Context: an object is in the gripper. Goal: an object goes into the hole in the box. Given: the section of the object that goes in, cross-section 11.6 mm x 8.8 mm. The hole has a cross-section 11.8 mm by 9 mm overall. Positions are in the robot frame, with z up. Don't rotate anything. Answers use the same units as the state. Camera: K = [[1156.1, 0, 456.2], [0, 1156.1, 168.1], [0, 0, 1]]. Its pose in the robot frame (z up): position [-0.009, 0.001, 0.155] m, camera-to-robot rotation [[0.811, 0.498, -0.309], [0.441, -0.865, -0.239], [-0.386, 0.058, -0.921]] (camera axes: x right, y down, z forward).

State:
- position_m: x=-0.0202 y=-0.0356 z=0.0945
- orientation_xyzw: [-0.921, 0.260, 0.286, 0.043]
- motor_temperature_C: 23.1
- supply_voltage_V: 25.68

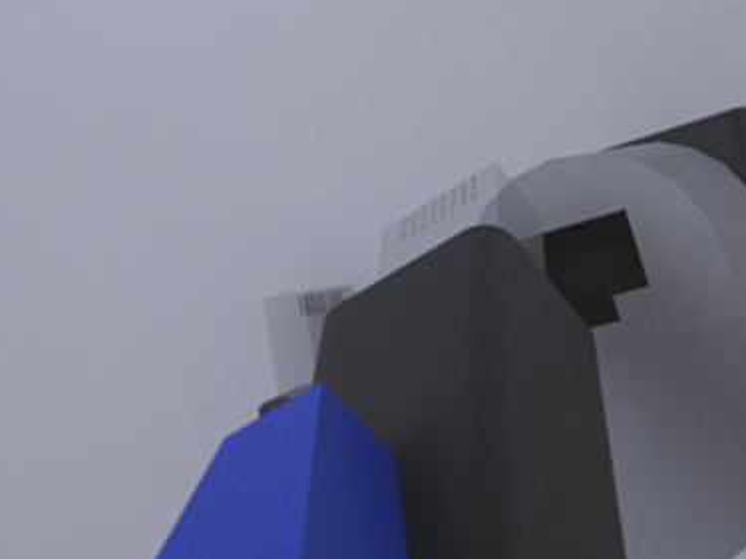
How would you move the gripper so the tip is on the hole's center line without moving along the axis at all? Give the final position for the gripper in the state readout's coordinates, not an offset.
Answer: x=-0.0111 y=-0.0351 z=0.0945

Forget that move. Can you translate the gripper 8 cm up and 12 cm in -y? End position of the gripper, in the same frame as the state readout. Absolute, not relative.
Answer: x=-0.0202 y=-0.1556 z=0.1745
